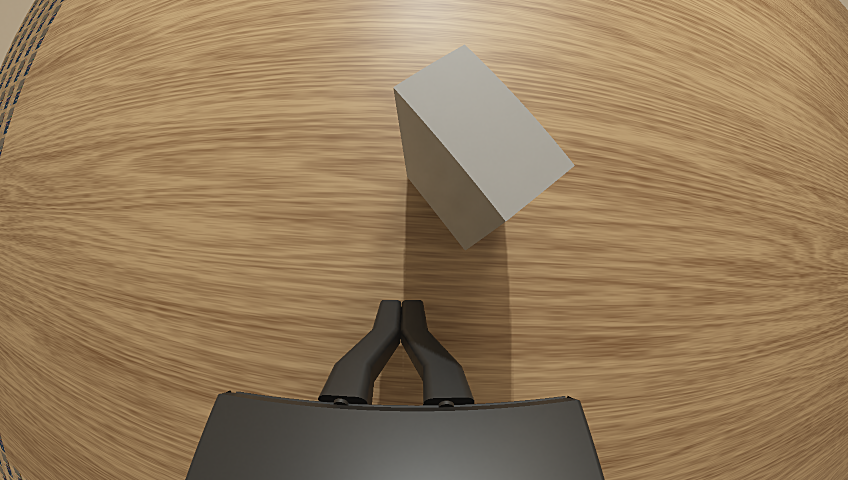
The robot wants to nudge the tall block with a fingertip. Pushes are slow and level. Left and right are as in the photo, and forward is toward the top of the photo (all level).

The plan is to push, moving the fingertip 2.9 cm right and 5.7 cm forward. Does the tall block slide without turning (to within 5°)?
No

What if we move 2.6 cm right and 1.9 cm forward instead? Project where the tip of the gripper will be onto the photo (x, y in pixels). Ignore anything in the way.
[457, 268]

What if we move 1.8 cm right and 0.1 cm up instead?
[440, 309]

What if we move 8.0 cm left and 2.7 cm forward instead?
[246, 250]
